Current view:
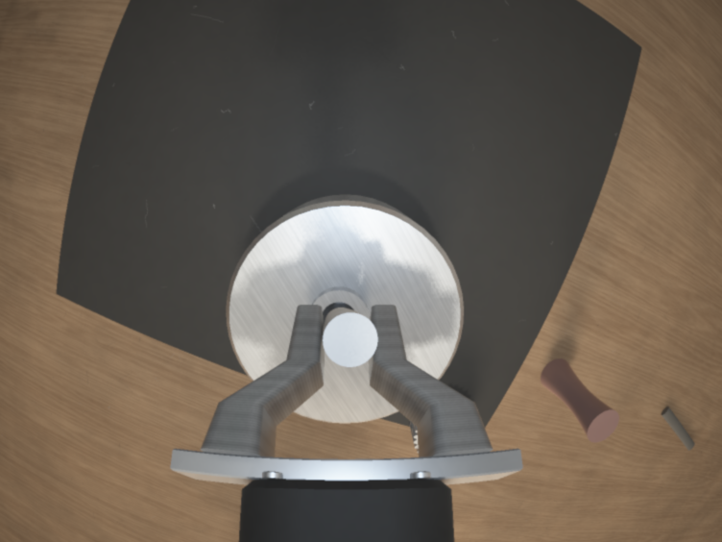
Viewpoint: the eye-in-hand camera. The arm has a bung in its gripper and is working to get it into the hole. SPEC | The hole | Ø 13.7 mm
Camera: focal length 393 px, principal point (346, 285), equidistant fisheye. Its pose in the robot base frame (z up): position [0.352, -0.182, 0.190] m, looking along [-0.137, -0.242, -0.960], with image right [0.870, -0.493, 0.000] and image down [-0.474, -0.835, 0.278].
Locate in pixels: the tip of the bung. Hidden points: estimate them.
(341, 323)
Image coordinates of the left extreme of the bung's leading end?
(324, 323)
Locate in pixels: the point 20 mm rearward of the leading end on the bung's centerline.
(345, 331)
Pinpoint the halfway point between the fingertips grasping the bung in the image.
(346, 324)
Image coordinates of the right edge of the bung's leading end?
(357, 324)
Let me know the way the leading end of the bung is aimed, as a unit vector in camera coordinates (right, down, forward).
[-0.08, -0.01, 1.00]
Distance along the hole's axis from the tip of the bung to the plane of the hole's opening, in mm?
11.2 mm
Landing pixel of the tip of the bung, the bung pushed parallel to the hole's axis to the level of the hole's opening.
(341, 312)
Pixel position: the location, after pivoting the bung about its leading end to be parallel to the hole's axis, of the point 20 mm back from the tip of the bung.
(340, 348)
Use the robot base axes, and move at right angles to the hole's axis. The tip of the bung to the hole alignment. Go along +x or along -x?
-x
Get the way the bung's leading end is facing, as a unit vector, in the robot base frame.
[-0.20, -0.19, -0.96]
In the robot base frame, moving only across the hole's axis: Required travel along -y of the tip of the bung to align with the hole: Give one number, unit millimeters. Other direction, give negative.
+1.7
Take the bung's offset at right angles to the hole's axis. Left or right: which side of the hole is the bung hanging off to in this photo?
right
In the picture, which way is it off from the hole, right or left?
right
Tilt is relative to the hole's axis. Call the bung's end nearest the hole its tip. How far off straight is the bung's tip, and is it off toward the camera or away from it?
16°, away from the camera
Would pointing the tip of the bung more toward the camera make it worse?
No
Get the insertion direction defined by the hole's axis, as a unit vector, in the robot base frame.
[0.00, 0.00, -1.00]
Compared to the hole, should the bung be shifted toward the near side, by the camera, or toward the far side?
Toward the far side, 2.6 mm.
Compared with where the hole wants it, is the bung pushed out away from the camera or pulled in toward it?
Pulled in
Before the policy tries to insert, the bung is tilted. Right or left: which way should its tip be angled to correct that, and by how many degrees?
Right, 4 degrees
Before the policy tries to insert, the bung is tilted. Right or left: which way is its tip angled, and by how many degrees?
Left, 4 degrees
